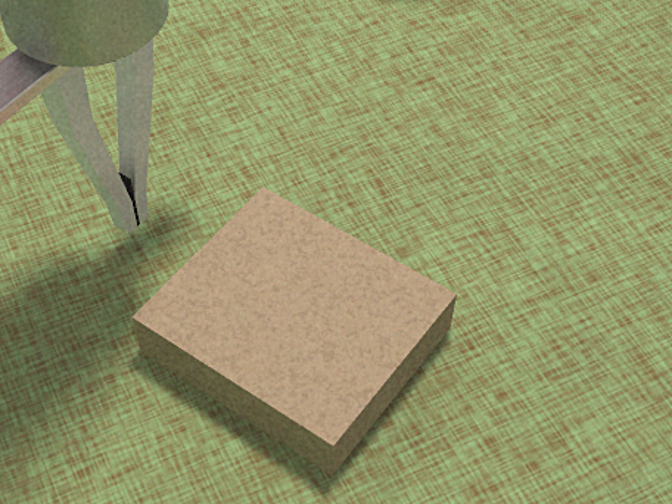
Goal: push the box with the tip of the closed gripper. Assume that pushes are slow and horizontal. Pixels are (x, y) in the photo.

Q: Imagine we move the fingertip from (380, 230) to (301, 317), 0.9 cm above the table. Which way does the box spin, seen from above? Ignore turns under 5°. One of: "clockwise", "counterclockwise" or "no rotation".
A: no rotation
